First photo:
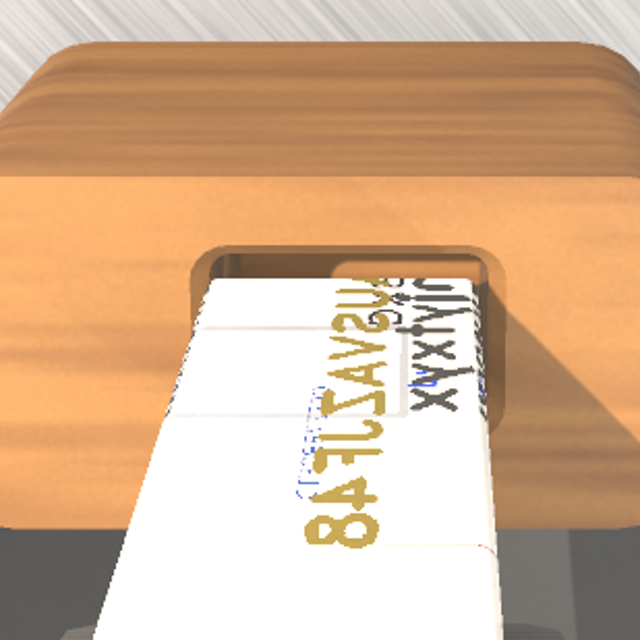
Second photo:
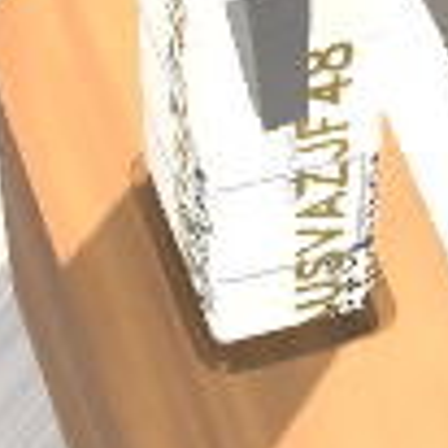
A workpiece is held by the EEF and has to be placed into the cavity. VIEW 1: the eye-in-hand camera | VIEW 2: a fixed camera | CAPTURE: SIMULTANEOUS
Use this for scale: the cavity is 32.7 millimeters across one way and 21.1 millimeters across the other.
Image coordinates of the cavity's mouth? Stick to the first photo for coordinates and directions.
(348, 345)
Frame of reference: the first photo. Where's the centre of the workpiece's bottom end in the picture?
(342, 355)
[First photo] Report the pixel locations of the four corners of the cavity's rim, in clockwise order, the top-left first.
(206, 261), (489, 261), (487, 426), (211, 426)
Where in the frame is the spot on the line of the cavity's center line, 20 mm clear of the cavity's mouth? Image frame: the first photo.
(338, 448)
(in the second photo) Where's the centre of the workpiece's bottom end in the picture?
(256, 227)
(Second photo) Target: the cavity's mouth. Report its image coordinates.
(260, 239)
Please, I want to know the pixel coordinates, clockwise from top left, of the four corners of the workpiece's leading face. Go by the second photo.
(142, 153), (293, 115), (374, 305), (216, 346)
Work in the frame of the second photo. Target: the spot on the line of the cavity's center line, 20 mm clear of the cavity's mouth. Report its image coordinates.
(260, 127)
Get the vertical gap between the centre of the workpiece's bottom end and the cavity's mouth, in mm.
2 mm
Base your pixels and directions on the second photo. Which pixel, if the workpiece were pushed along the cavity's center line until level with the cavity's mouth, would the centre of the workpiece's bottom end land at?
(256, 236)
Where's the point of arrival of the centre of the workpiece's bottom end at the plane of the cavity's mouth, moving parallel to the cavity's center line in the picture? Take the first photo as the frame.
(343, 347)
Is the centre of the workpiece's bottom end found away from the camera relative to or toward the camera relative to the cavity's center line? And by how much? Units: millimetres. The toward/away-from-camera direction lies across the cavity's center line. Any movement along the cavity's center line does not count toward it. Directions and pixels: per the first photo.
0 mm
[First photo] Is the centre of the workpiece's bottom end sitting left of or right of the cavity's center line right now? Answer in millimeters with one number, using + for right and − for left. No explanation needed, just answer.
-1
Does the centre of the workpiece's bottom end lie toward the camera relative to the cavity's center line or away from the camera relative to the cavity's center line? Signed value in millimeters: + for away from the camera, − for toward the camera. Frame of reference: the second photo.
0
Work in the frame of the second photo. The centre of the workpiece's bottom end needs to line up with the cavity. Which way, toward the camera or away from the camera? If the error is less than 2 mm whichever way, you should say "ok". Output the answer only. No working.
ok
